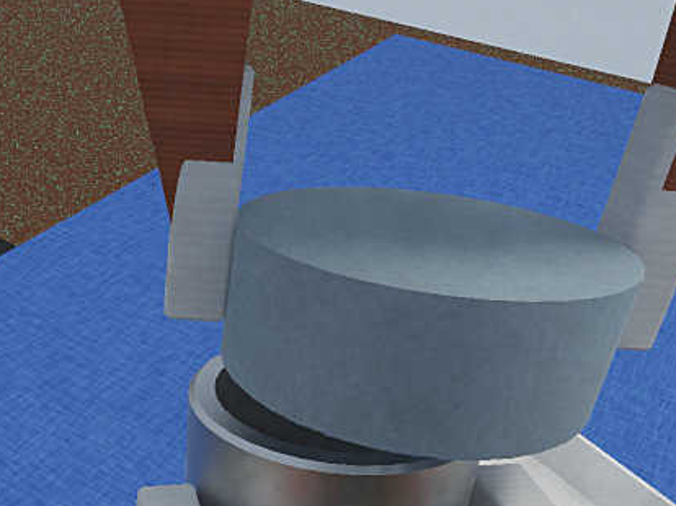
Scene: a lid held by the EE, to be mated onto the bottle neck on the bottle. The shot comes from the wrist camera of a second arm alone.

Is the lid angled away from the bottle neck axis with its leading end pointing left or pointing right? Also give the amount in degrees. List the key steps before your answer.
Leading end at [395, 368]
10 mm back along its center line: [417, 280]
If it were straight, that would be at [411, 280]
The difference has a component of 5.5 px right
At about 10.29 px/mm, that's 5.5 / 10.29 = 0.5 mm
Its tail end leans asin(0.5 / 10) = 3° that way, so its leading end points left
=> Left, 3°
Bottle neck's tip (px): [334, 391]
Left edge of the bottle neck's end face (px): [198, 373]
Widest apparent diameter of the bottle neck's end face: 289 px
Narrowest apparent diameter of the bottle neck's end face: 125 px
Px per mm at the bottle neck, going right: 9.3
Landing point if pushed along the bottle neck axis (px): [391, 392]
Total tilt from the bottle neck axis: 3°
